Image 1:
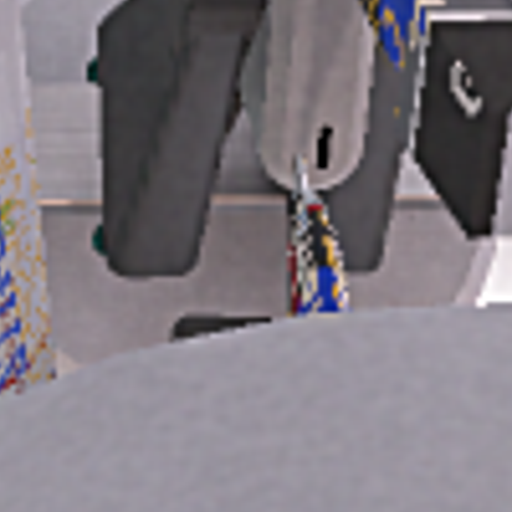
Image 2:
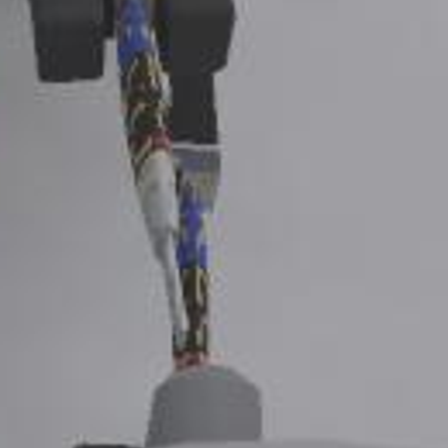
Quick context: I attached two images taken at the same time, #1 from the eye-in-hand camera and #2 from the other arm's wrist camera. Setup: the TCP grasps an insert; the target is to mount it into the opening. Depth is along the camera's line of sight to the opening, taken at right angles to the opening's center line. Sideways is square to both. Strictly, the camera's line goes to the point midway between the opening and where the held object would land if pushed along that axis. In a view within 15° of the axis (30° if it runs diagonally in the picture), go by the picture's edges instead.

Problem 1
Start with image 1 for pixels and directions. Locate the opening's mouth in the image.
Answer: (324, 147)

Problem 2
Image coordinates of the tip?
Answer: (298, 176)

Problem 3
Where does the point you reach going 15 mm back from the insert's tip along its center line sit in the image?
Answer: (307, 237)

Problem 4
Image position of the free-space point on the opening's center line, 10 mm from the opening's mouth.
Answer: (344, 196)

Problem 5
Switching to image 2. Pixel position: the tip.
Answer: (182, 339)

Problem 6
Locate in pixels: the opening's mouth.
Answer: (213, 379)

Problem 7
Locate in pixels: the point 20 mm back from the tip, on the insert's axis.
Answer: (156, 185)

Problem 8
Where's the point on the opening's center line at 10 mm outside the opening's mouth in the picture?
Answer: (212, 290)

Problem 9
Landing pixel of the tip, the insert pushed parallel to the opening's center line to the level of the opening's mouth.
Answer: (182, 374)

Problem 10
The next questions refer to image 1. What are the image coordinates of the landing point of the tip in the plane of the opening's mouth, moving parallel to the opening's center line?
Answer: (291, 158)

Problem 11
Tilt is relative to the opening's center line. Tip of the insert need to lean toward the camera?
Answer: Yes

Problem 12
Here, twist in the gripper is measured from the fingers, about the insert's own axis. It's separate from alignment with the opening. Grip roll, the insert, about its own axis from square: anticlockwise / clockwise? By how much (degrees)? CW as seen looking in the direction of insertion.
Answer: Can't tell exactly from this view: somewhere between 24.0° clockwise and 6.0° anticlockwise. A closer look or another angle would help.

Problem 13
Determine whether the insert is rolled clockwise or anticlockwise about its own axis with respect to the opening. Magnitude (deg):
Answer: Can't tell exactly from this view: somewhere between 12.0° clockwise and 18.0° anticlockwise. I'd look again from closer, or from another side.

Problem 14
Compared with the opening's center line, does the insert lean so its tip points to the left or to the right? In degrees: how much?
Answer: right, 4.3°

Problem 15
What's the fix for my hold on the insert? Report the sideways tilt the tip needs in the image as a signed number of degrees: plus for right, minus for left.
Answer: -4.3°
